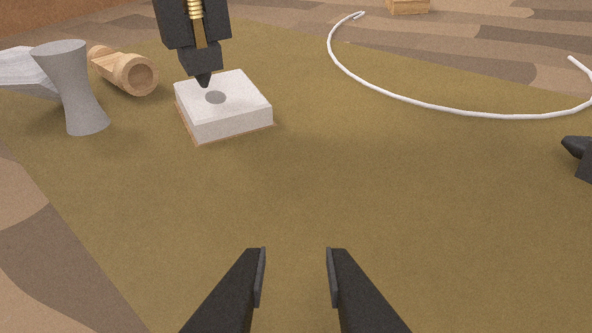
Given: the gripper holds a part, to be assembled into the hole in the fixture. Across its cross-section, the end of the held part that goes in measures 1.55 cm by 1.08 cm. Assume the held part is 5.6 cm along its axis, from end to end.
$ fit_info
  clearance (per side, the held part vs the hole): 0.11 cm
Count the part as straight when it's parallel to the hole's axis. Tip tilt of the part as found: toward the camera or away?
As found, the tip is tilted 2.7° away from the camera.
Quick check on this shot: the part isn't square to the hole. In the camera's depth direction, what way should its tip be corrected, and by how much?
Toward the camera, 2.7°
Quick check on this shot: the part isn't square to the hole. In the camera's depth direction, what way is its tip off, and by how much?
Away from the camera, 2.7°
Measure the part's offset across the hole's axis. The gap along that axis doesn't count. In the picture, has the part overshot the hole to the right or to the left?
It has overshot to the left.
